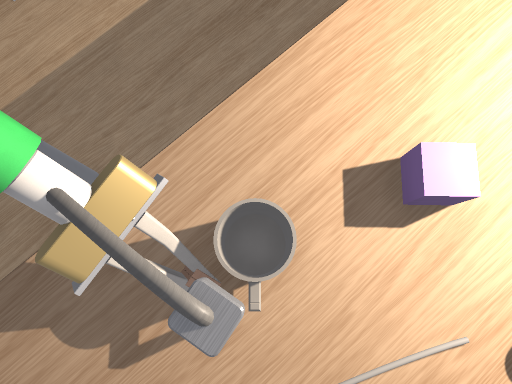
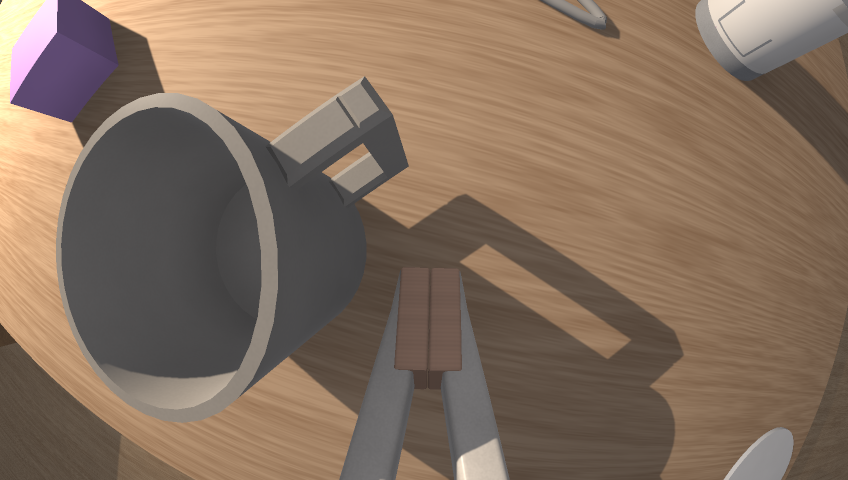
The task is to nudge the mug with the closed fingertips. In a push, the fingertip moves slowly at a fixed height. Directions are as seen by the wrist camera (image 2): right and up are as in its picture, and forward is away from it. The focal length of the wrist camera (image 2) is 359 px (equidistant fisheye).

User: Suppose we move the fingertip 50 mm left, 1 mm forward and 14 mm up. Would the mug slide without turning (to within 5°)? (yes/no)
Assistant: yes

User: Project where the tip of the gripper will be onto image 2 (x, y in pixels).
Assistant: (299, 247)

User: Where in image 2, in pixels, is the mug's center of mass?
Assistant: (253, 242)

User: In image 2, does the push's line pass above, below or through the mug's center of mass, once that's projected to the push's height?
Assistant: Through it

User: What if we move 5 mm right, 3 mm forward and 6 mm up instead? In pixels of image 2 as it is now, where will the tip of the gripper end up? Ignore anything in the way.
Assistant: (442, 268)

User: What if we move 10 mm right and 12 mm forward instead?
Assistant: (453, 280)

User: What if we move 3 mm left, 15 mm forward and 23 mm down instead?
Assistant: (421, 335)

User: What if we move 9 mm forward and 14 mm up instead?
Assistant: (429, 247)

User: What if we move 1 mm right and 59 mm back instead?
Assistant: (437, 319)

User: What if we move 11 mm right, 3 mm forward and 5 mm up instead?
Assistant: (457, 269)
